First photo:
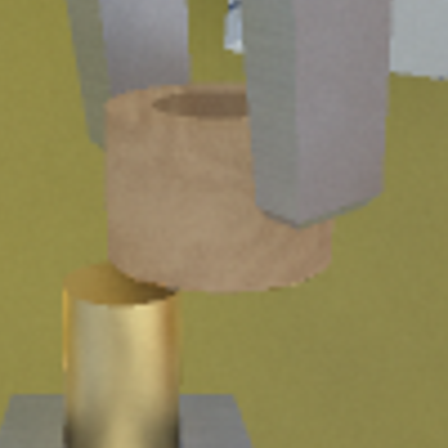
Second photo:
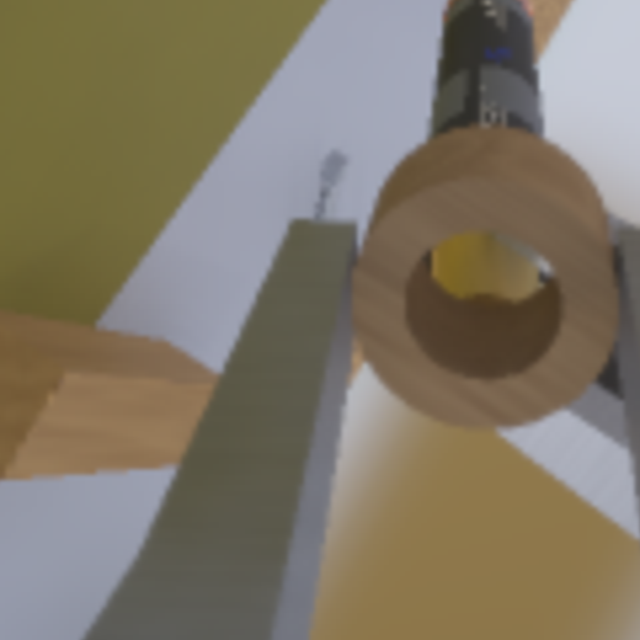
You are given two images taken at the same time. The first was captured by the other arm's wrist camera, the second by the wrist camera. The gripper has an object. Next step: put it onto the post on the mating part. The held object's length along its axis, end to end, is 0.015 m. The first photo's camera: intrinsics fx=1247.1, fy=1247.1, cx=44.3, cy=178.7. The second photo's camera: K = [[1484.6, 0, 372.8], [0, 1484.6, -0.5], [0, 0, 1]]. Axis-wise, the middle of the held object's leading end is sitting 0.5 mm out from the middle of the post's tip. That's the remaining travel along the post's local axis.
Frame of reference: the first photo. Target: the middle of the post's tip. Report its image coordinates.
(121, 283)
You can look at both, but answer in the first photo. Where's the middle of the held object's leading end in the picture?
(218, 255)
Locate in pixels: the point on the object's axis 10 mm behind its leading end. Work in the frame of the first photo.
(218, 158)
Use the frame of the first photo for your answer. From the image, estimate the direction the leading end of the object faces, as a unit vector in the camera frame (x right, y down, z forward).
[0.03, 0.97, 0.26]
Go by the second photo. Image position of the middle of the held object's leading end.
(489, 239)
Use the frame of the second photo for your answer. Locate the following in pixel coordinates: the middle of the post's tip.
(484, 350)
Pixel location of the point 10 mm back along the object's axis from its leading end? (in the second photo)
(485, 281)
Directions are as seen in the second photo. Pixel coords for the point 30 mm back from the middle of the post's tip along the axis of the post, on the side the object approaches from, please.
(482, 530)
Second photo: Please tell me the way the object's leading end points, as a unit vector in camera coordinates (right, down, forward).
[0.11, -0.20, 0.97]
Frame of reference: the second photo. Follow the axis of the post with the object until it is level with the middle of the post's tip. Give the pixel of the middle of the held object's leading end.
(489, 237)
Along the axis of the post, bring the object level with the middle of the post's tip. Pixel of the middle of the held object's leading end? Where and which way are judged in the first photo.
(217, 260)
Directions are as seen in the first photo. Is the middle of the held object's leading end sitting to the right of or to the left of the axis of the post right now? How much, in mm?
Right, 9.4 mm
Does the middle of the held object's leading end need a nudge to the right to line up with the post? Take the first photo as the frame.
No
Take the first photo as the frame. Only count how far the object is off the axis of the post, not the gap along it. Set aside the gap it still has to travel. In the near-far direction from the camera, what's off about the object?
It's too far from the camera.
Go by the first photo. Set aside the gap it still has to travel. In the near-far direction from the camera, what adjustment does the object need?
Move it nearer the camera.
